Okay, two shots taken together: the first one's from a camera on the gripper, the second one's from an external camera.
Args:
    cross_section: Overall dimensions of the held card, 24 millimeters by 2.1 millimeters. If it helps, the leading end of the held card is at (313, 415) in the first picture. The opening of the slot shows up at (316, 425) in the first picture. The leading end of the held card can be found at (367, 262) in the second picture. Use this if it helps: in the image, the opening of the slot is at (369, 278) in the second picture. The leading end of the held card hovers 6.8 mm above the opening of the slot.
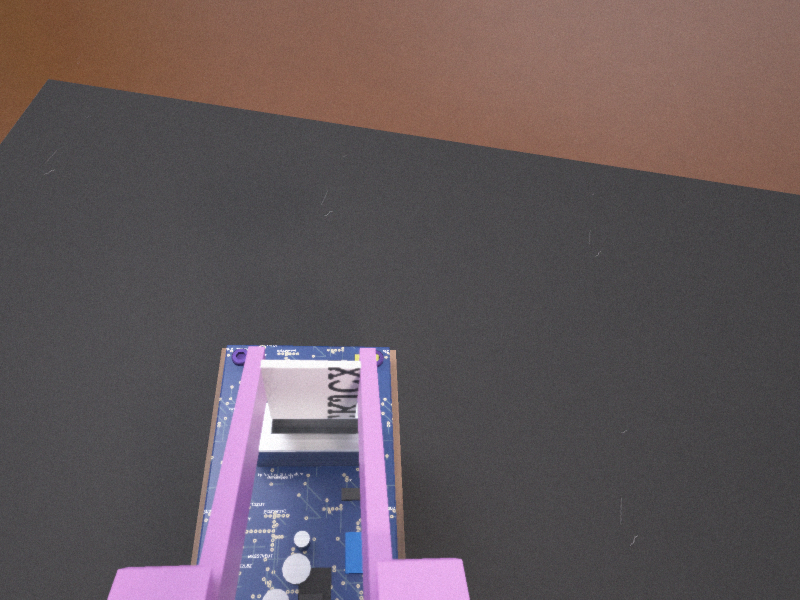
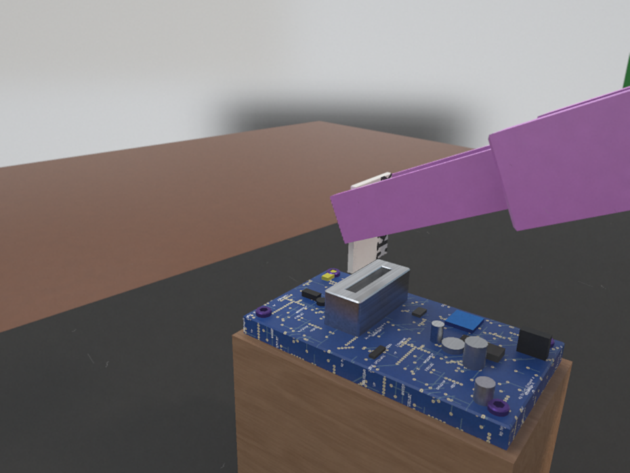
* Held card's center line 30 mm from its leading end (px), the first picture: (311, 367)
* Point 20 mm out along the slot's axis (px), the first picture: (315, 397)
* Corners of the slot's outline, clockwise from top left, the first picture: (272, 418), (360, 418), (361, 432), (271, 433)
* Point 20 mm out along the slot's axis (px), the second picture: (372, 228)
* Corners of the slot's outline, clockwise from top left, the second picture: (344, 289), (382, 266), (392, 269), (355, 292)
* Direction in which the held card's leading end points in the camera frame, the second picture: [-0.01, 0.93, 0.36]
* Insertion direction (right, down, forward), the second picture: [-0.02, 0.93, 0.36]
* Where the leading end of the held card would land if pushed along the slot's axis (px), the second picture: (367, 279)
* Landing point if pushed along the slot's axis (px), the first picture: (313, 424)
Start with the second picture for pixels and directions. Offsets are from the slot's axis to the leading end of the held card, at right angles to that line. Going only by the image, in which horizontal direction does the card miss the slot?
Leftward
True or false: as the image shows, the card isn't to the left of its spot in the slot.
False
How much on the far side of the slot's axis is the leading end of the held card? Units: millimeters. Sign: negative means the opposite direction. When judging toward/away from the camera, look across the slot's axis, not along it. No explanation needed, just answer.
-0.5
